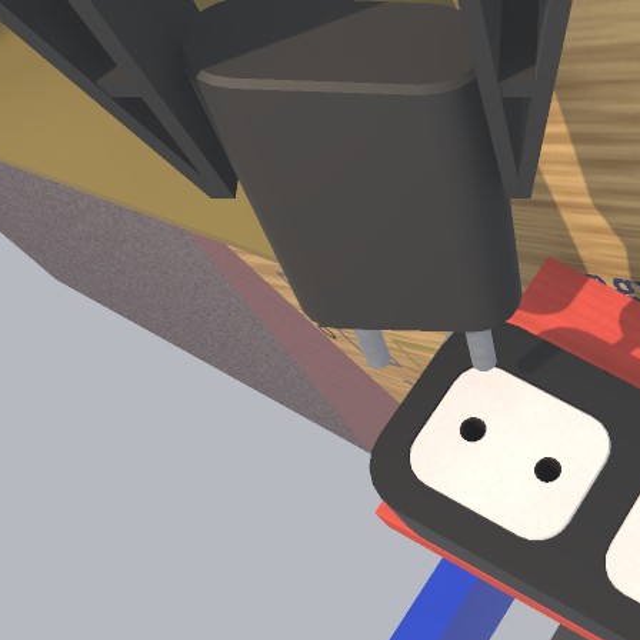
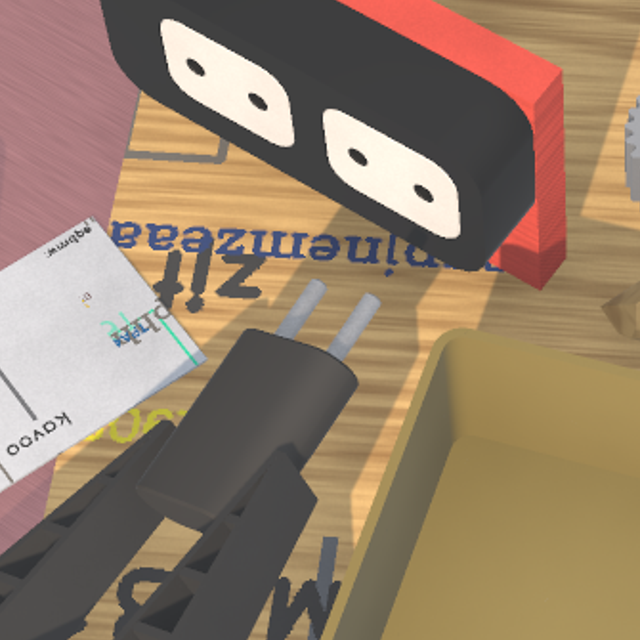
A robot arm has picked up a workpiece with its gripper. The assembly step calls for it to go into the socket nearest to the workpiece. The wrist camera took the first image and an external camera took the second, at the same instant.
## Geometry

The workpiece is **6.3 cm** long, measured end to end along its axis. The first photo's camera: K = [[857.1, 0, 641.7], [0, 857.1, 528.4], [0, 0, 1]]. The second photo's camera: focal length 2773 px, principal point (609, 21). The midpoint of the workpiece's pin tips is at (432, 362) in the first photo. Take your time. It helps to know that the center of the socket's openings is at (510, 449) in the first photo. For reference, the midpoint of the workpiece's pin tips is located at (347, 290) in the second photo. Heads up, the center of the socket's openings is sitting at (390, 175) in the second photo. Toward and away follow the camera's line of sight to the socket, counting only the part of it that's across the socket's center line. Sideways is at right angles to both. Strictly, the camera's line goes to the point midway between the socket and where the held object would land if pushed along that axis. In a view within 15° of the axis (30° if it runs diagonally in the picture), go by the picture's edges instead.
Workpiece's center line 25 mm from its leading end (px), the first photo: (403, 266)
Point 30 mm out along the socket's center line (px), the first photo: (485, 389)
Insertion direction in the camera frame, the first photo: [0.00, 0.28, 0.96]
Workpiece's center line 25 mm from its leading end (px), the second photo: (286, 379)
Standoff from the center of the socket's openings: 31.7 mm
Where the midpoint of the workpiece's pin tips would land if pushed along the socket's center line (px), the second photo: (427, 193)
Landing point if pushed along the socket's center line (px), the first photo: (466, 429)
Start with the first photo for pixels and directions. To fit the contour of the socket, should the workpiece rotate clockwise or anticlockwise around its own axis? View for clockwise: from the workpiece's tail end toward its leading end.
Clockwise
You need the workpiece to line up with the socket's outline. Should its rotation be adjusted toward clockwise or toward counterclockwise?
It should be adjusted toward clockwise.
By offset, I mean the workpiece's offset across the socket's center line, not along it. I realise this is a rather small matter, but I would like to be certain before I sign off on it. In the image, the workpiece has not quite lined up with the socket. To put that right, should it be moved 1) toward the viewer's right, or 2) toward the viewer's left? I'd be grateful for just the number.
1
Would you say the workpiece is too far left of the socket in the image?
Yes
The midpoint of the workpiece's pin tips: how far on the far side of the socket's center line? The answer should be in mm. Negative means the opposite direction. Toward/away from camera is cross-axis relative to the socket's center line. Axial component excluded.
8.3
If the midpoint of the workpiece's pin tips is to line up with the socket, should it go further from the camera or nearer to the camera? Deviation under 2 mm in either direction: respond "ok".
Nearer
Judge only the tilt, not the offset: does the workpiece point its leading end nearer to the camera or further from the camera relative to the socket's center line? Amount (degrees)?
7° nearer
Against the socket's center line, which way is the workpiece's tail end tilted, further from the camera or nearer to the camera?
Further
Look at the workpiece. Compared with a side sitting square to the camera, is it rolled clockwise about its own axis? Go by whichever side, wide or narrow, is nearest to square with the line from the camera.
Yes
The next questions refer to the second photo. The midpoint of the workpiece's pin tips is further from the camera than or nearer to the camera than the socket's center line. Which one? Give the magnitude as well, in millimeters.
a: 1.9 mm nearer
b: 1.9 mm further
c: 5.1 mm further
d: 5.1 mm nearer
d
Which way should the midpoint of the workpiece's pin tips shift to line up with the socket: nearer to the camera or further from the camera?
Further
